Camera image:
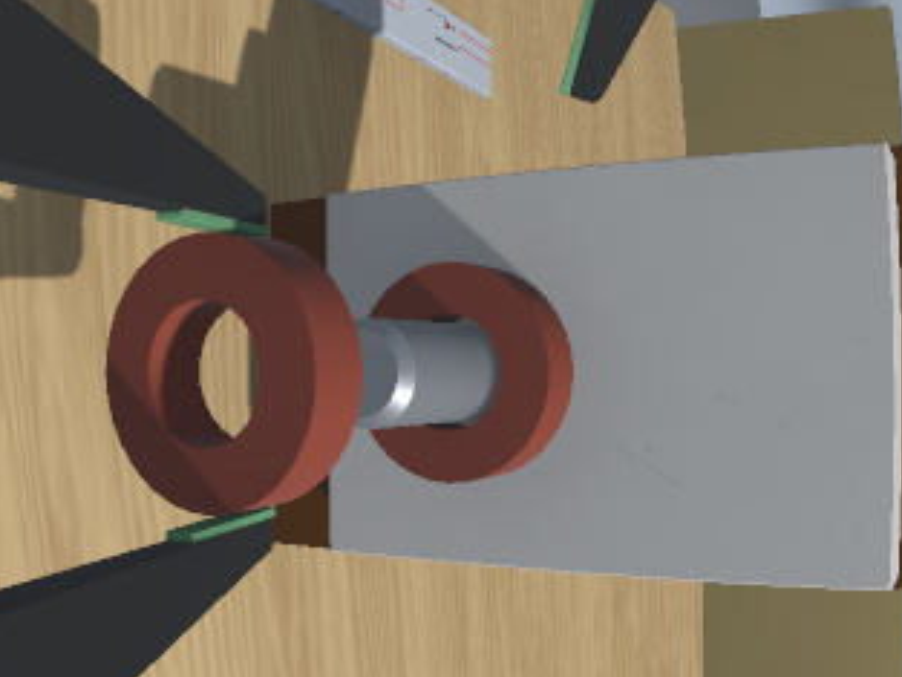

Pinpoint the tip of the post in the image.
[360, 373]
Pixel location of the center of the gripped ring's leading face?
[252, 372]
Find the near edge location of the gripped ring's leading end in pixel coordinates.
[363, 370]
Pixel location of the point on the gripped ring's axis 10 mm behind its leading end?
[207, 374]
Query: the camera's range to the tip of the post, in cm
16.6 cm
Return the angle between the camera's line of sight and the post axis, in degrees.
34
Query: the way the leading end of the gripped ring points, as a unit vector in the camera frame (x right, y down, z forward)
[0.51, -0.03, 0.86]
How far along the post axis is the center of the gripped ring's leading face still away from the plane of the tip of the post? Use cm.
1.65 cm
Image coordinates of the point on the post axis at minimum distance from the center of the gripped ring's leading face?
[297, 374]
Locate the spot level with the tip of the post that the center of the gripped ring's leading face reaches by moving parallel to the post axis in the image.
[317, 371]
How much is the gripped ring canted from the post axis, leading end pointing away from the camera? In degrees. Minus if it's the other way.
0
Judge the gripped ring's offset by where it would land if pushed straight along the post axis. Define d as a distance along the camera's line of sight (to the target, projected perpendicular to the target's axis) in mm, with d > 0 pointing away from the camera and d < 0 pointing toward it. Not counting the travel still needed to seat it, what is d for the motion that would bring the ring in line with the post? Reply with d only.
-8.5
